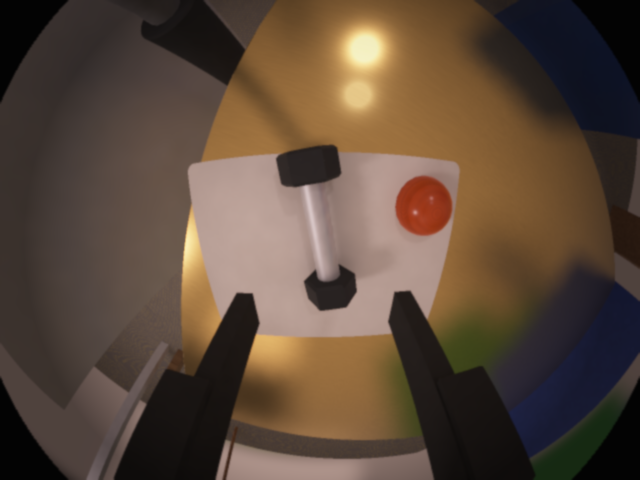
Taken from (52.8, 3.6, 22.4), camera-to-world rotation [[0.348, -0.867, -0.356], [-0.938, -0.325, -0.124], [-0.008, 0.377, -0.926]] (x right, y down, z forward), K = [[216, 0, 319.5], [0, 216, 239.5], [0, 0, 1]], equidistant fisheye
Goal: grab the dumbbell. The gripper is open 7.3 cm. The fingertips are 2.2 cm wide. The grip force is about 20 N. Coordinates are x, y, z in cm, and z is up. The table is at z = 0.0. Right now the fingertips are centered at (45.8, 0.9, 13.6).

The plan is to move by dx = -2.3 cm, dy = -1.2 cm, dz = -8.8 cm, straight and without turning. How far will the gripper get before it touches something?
All the way

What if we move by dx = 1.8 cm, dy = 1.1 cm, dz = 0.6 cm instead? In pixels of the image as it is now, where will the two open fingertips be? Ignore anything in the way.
(240, 282) and (394, 281)

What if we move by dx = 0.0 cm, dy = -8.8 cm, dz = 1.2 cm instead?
(400, 357) and (489, 337)
